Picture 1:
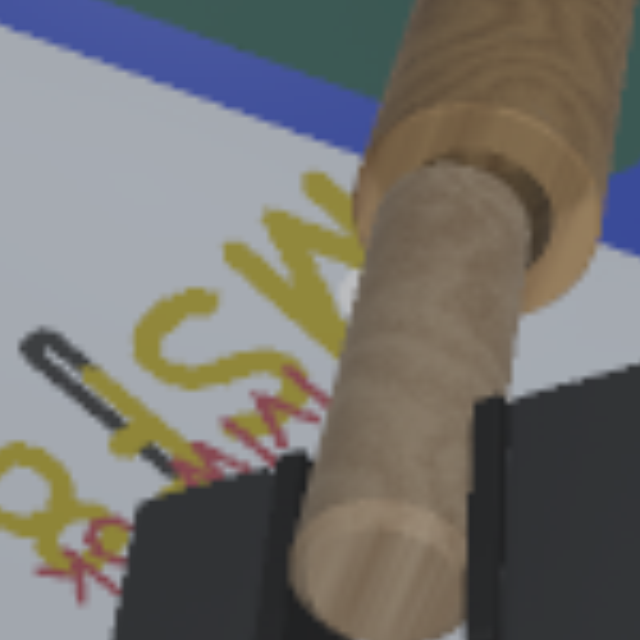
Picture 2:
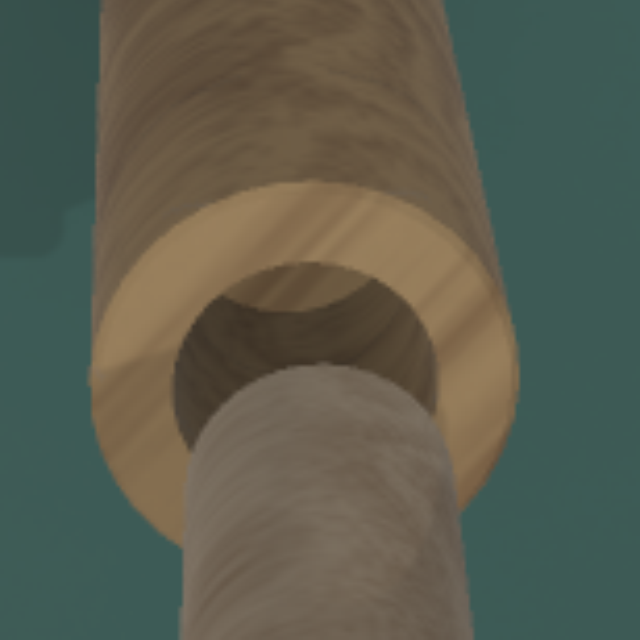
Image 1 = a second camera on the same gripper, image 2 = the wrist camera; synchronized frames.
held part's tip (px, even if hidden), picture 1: [453, 224]
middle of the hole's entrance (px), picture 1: [475, 218]
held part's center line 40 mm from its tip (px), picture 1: [390, 550]
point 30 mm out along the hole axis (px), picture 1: [421, 439]
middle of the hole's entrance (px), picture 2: [305, 387]
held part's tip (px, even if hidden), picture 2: [319, 475]
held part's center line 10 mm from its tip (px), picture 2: [325, 599]
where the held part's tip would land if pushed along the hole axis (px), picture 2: [314, 428]
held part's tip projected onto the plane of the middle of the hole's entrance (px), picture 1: [459, 198]
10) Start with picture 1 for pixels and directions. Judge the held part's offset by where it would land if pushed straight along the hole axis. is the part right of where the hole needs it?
no
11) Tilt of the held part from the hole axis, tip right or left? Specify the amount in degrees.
left, 1.9°
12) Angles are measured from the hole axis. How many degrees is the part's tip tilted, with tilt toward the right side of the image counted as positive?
-1.9°
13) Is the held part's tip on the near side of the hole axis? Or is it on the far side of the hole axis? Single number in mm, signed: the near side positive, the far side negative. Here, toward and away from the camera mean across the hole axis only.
1.5
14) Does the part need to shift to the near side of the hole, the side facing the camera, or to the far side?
far
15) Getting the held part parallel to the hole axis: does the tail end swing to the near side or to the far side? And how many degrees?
0.0°
